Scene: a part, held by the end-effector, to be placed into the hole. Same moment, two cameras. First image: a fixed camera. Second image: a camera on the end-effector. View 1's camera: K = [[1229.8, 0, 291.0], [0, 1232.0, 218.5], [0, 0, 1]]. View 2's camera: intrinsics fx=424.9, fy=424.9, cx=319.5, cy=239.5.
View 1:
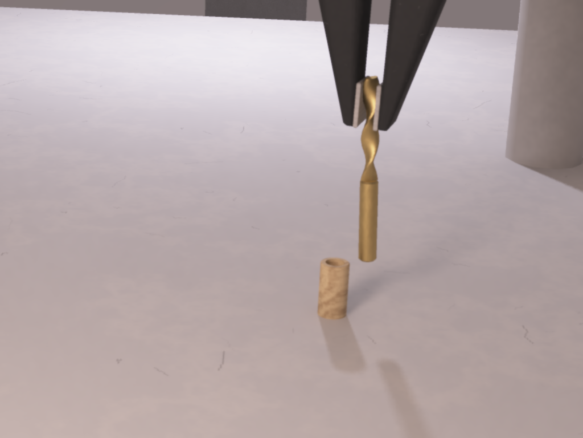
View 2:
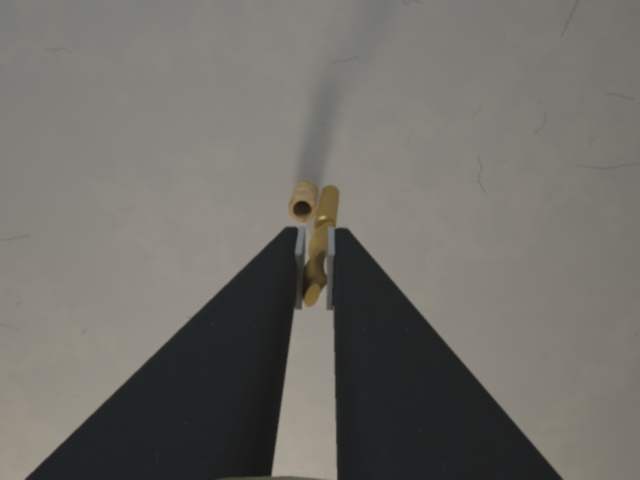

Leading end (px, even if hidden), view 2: (330, 193)
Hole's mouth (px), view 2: (302, 209)
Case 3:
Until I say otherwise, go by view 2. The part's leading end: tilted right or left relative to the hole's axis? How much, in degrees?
2° right
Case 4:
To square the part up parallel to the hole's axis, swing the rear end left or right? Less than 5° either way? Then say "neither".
neither
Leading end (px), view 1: (367, 259)
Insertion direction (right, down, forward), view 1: [-0.05, 0.94, 0.33]
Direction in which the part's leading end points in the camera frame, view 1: [0.00, 0.94, 0.33]
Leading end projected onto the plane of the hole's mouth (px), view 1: (367, 260)
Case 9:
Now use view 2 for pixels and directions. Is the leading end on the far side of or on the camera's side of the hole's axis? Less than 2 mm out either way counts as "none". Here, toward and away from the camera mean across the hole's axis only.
Camera's side
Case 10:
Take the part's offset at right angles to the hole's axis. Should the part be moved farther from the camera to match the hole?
Yes
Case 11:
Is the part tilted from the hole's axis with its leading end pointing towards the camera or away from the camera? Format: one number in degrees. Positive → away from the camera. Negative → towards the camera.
-1
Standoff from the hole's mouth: 0 mm
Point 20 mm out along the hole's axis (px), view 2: (298, 226)
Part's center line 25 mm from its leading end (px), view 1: (368, 206)
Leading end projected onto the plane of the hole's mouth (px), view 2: (330, 192)
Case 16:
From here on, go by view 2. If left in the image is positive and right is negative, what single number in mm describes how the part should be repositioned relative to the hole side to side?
+12 mm
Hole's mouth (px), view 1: (335, 262)
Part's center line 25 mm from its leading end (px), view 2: (326, 214)
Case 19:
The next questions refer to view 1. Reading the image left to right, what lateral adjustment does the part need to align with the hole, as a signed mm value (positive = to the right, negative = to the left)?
-14 mm
